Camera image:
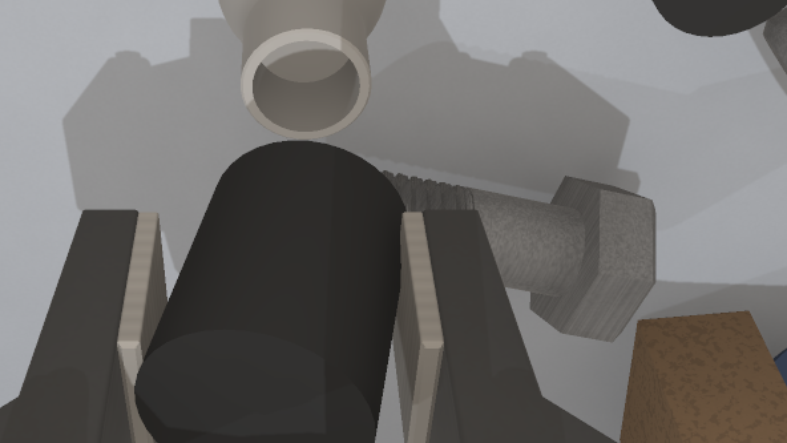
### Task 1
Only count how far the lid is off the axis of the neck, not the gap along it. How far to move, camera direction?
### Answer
4 mm toward the camera.
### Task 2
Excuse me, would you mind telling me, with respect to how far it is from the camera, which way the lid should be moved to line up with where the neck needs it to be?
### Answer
Nearer the camera
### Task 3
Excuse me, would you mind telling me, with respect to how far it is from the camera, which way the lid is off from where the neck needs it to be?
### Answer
Too far from the camera
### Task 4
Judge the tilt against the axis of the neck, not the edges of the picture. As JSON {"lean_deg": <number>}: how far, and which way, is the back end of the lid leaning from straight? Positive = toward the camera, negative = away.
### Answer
{"lean_deg": 2}
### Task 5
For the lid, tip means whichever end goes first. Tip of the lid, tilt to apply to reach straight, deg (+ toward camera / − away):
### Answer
2°
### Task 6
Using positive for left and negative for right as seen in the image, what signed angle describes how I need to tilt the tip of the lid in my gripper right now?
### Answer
12°
